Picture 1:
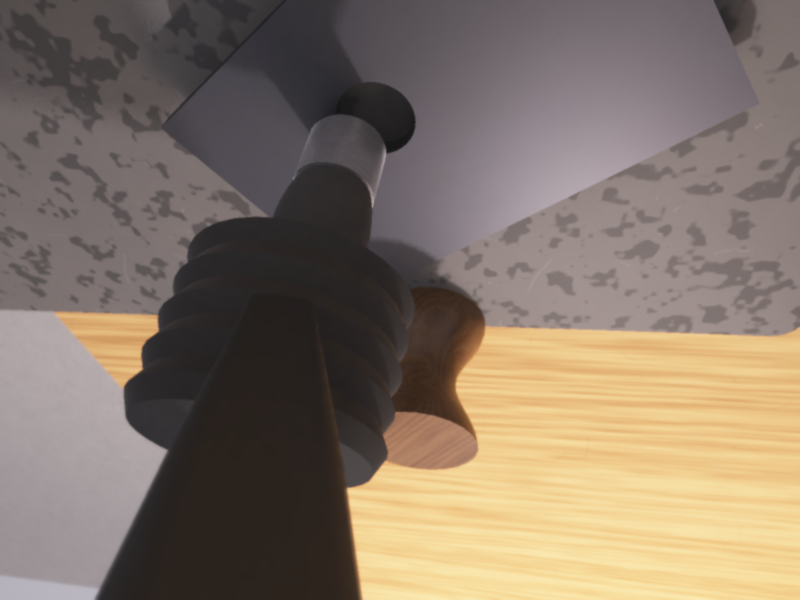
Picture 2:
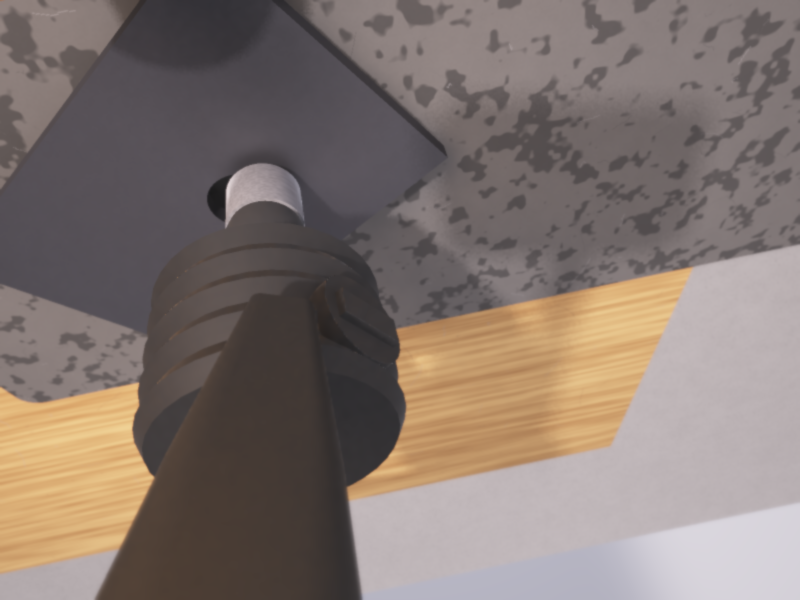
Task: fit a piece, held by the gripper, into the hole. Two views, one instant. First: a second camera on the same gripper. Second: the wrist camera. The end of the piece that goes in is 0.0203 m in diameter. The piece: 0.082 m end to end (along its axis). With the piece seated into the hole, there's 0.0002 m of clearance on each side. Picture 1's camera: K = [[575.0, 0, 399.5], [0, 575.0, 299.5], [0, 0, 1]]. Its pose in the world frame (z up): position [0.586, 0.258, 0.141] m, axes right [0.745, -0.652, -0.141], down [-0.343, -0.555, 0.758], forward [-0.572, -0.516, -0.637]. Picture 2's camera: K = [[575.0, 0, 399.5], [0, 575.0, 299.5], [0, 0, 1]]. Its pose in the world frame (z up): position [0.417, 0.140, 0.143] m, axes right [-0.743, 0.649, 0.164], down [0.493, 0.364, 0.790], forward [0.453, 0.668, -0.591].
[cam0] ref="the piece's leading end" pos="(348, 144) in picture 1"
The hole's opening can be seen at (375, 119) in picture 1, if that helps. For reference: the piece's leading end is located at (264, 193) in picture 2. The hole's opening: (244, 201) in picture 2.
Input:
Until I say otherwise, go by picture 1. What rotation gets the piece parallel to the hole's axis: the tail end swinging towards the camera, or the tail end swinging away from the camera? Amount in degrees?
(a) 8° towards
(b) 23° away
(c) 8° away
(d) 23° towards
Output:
a
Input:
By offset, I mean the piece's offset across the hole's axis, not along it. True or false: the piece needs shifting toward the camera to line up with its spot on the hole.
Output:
True
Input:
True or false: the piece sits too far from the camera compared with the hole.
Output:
True
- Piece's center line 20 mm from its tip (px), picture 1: (330, 202)
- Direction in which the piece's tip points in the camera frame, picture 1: [0.17, -0.83, 0.53]
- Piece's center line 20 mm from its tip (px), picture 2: (266, 237)
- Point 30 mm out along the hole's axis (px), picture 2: (244, 280)
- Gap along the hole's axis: 3.7 mm
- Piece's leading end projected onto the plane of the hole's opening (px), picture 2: (263, 184)
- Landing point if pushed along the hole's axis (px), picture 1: (351, 136)
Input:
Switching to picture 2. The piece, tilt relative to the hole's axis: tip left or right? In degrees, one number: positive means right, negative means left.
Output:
0
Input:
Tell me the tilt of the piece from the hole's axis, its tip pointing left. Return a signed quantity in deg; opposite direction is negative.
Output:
0
